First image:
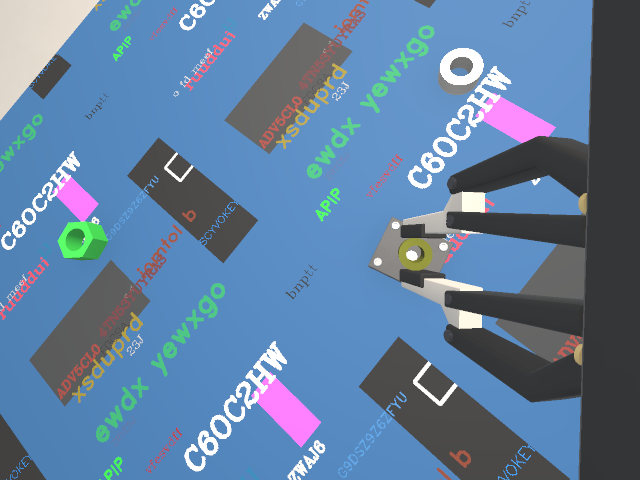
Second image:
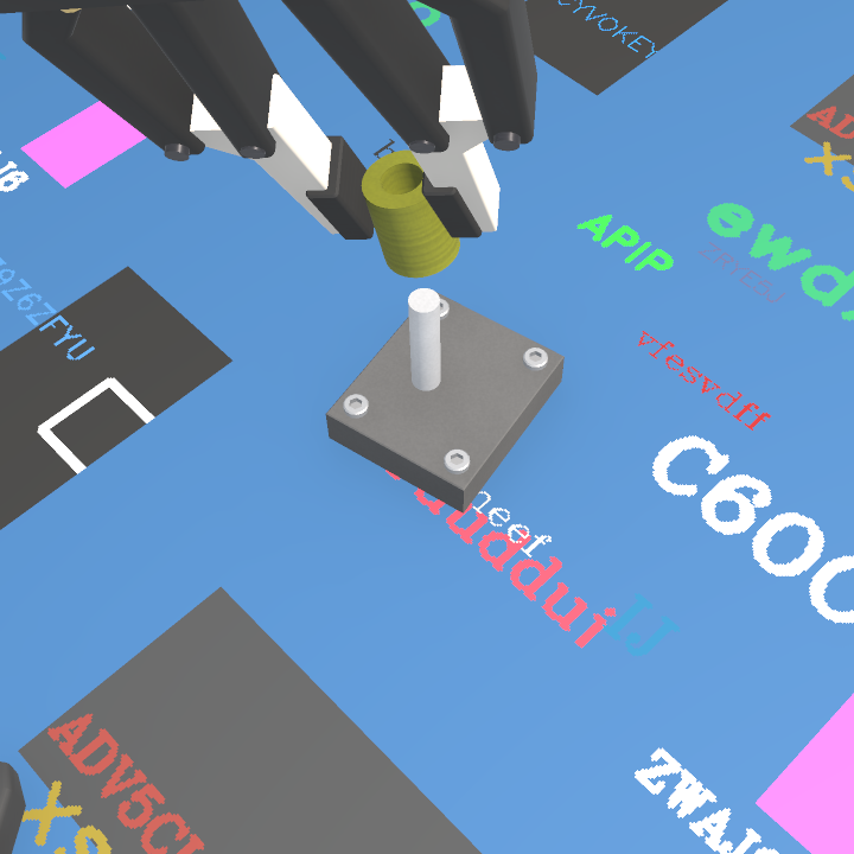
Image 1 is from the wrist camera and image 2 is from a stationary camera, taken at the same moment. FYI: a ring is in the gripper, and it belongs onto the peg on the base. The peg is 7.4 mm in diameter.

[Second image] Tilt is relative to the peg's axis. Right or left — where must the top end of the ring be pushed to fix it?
It must be pushed to the right.
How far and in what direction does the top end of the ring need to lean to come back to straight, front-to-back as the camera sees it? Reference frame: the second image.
2° toward the camera
